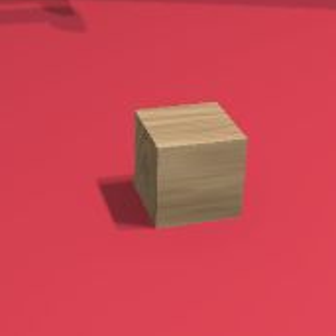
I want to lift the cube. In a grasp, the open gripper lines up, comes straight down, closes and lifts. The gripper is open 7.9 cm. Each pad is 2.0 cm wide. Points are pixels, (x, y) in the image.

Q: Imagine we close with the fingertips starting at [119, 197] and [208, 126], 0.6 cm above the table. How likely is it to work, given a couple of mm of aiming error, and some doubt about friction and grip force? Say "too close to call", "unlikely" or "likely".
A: unlikely
